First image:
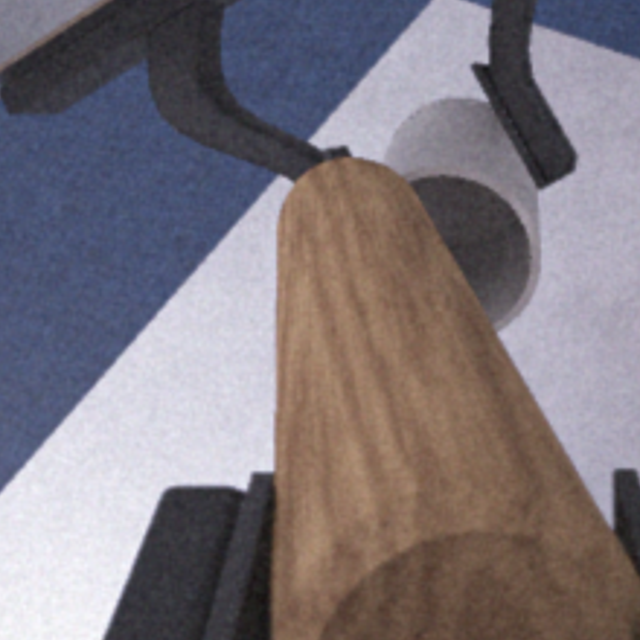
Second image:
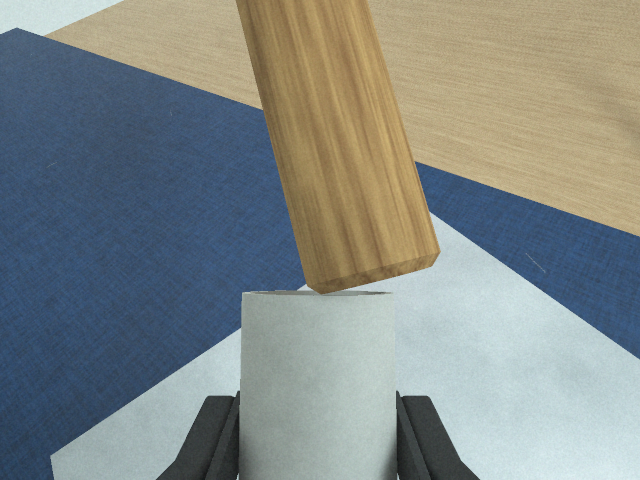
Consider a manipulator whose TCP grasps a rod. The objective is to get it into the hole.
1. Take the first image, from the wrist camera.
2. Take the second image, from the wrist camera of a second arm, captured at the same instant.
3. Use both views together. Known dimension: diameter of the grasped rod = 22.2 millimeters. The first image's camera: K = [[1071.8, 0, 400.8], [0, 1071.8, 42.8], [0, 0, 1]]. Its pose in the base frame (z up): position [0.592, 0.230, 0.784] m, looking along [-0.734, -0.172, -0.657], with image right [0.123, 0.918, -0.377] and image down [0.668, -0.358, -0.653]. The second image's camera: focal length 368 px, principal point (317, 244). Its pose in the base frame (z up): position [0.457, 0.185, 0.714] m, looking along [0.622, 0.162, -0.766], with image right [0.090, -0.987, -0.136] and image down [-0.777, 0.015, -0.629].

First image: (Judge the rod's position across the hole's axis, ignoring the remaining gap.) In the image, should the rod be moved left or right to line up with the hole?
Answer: Right

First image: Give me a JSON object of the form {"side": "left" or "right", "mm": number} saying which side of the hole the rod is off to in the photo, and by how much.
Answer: {"side": "left", "mm": 15.1}

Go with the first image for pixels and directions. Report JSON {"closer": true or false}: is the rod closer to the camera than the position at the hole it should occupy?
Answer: {"closer": true}

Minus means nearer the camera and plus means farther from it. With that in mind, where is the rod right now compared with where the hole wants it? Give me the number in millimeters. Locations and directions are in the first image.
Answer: -1.1 mm

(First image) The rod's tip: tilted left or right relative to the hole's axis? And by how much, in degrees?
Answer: 10° left

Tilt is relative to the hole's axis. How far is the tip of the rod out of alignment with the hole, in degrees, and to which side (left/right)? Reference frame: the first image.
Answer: 10 degrees, left

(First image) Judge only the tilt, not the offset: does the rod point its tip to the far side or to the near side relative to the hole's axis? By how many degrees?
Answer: 10° to the far side

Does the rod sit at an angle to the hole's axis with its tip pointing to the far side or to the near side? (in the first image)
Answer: Far side
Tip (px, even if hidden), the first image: (350, 227)
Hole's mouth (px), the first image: (445, 256)
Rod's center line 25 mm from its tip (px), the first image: (362, 275)
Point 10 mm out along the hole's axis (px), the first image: (440, 284)
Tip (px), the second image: (375, 280)
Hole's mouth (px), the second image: (317, 292)
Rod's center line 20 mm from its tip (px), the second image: (344, 165)
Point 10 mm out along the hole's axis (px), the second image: (317, 241)
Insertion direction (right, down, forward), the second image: [0.00, 1.00, -0.09]
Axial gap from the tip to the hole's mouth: 2.4 mm
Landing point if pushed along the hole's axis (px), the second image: (375, 294)
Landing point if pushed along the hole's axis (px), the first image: (352, 221)

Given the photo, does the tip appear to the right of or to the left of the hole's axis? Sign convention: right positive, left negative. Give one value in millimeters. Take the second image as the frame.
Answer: 10.2

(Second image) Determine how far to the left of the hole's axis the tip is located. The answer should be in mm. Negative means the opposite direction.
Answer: -10.2

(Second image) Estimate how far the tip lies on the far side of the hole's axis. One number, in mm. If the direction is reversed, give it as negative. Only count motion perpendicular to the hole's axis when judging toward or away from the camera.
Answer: -11.2
